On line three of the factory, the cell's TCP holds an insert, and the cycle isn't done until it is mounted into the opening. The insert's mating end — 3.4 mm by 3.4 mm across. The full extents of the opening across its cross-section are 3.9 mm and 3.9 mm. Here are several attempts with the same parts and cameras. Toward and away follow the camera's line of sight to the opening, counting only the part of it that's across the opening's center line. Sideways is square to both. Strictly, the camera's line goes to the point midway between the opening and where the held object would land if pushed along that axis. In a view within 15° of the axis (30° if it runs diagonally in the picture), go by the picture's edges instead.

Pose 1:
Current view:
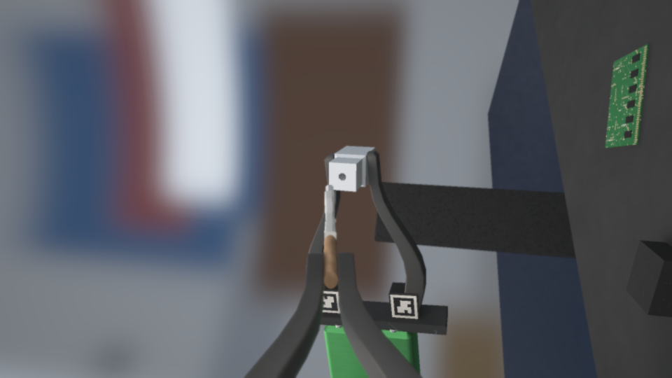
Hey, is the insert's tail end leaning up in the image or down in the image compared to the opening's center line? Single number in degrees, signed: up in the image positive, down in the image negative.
-11

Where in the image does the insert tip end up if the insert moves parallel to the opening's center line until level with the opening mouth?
(346, 173)

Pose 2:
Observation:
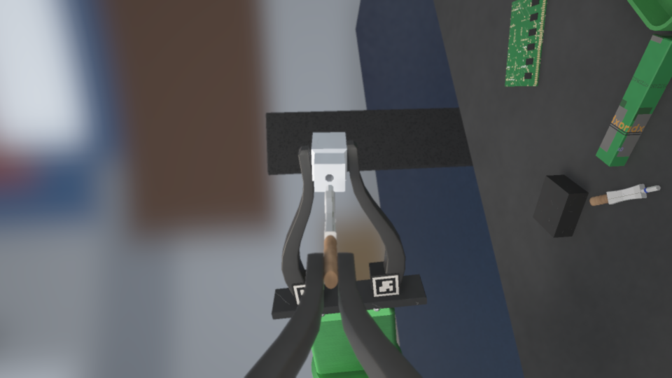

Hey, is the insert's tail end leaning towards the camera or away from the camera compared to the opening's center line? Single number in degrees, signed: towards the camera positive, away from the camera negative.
0

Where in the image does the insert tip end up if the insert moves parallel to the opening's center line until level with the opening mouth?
(329, 178)

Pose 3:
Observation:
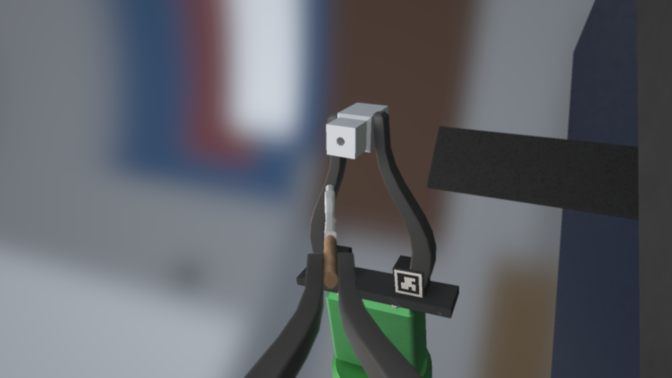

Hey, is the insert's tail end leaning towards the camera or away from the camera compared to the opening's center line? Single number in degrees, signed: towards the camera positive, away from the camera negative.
20

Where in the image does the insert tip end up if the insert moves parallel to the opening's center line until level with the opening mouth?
(341, 177)

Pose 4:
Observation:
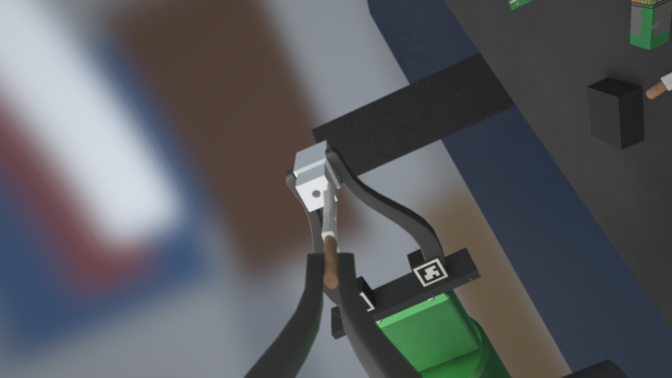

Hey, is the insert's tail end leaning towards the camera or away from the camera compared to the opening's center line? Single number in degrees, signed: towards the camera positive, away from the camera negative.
-1

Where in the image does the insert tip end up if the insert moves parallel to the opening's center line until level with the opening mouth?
(330, 183)

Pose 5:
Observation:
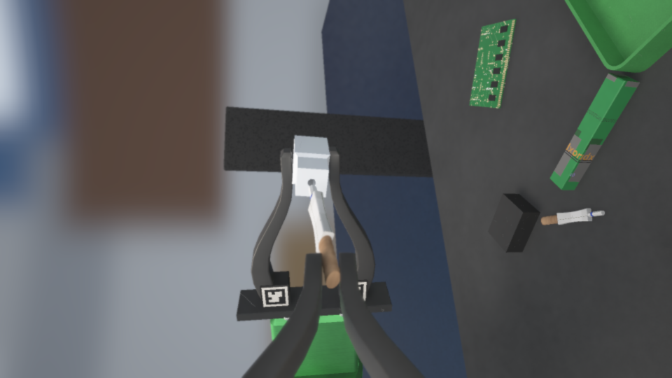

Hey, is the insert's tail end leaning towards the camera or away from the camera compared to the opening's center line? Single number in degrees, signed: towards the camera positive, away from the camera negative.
0

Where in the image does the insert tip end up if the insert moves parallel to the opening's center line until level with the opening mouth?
(311, 178)
